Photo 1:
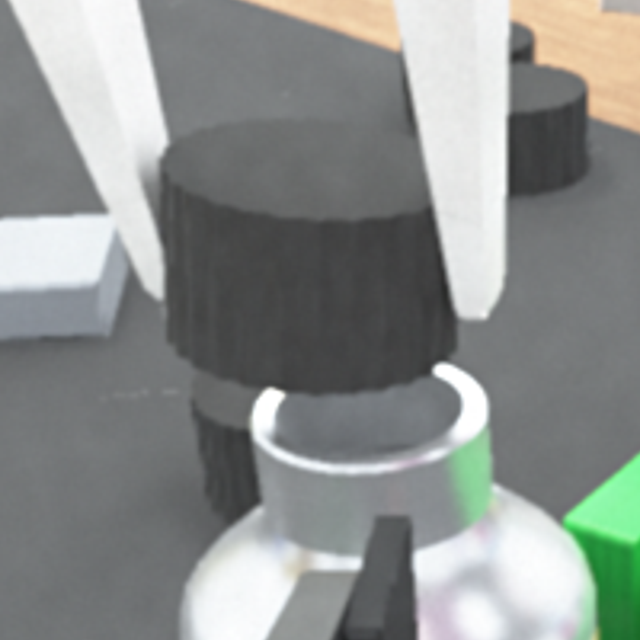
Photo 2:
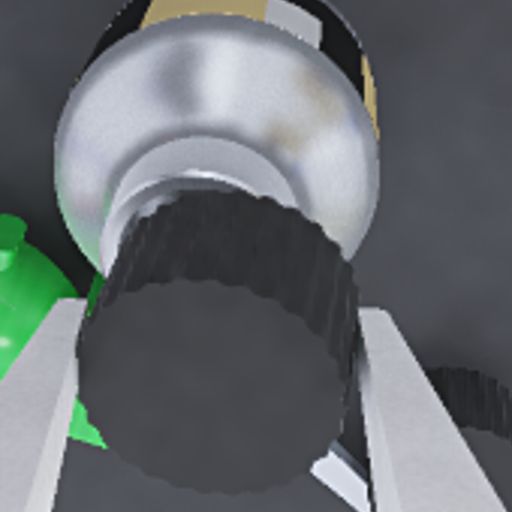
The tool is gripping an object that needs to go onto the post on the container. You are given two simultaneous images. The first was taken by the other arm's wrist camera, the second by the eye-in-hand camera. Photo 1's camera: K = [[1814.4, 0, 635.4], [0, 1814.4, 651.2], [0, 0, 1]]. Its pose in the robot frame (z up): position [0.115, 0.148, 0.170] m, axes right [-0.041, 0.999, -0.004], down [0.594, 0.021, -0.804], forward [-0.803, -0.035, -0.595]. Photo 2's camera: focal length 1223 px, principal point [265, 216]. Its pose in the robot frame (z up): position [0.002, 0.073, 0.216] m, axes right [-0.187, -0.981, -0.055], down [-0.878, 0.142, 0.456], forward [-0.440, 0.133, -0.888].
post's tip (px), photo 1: [369, 408]
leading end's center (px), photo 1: [313, 333]
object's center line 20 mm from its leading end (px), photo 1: [314, 170]
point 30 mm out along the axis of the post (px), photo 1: [345, 172]
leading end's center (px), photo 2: [235, 297]
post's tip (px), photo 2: [197, 262]
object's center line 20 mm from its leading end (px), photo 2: [208, 390]
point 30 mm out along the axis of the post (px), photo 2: [172, 381]
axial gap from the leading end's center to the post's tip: 9.3 mm
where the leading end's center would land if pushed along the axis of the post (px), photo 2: [240, 263]
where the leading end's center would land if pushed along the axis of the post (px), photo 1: [321, 402]

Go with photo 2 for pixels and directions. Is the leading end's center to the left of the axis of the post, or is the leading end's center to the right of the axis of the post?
right

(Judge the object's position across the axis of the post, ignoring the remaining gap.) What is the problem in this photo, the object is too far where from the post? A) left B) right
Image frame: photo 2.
B

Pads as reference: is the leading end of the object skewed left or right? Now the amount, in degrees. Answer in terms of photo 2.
right, 9°

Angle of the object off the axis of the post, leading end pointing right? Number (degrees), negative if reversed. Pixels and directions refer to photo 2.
4

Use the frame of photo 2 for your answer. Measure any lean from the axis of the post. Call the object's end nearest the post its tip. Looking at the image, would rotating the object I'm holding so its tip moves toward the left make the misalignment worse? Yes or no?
No

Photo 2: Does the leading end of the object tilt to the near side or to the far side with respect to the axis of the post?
near side

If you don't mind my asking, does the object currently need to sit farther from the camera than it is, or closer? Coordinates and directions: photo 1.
closer

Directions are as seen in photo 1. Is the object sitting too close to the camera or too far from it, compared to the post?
Too far
